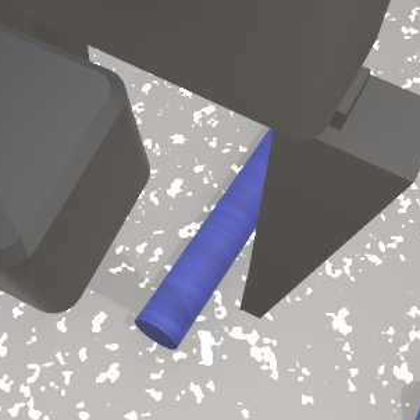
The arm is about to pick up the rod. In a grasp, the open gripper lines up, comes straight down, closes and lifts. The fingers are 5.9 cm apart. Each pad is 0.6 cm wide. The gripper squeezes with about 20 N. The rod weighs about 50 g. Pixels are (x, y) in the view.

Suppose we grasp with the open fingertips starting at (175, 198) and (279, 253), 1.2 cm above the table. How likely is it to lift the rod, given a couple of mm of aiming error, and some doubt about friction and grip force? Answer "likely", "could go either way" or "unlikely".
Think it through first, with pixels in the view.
Way in: clear.
The fingers overlap it by 1.1 cm from their tips.
Width at the pads: 2.2 cm
Once gripped, the pads press on it about 5° from head-on.
Weight: about 50 g
Center of mass: (230, 224), 0.2 cm horizontally from the middle of where it's gripped
The pads can hold that.
Answer: likely
